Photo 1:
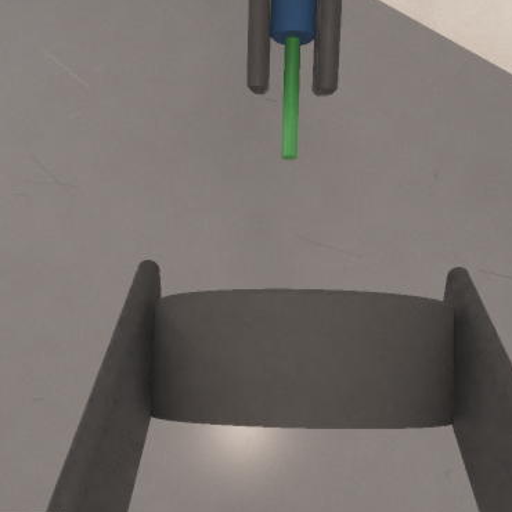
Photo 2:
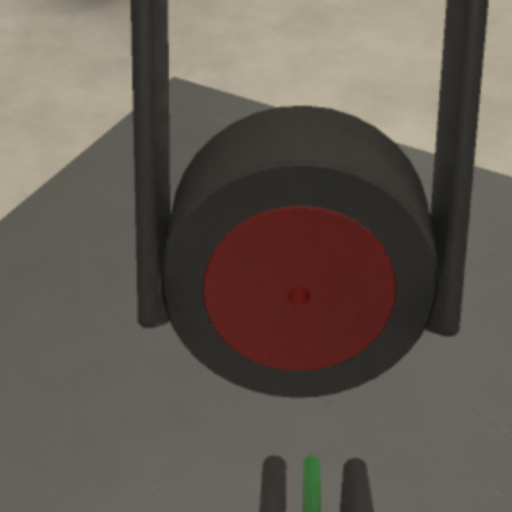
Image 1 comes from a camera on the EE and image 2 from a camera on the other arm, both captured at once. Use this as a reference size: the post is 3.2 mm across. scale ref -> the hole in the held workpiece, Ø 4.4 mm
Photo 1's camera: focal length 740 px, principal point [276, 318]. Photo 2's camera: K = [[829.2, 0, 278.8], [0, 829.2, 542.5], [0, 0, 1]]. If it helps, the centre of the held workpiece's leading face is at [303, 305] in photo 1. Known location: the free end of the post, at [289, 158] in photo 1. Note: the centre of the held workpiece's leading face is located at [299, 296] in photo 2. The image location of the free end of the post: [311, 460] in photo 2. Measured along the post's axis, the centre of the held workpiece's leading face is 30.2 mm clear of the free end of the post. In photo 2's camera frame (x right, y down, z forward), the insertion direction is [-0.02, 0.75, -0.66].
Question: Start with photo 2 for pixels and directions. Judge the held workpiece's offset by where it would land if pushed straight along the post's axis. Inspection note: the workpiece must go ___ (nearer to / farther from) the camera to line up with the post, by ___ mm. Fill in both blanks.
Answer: Farther from, 15.2 mm
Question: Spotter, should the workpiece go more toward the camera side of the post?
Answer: No
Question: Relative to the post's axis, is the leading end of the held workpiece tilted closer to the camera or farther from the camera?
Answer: farther
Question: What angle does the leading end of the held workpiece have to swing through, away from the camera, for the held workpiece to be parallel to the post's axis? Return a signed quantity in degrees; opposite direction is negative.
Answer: -4
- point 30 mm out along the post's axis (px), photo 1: [285, 306]
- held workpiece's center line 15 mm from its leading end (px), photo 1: [301, 388]
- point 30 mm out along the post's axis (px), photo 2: [311, 361]
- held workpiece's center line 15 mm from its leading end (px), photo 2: [299, 252]
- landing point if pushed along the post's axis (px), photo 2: [297, 394]
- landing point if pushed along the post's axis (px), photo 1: [308, 140]
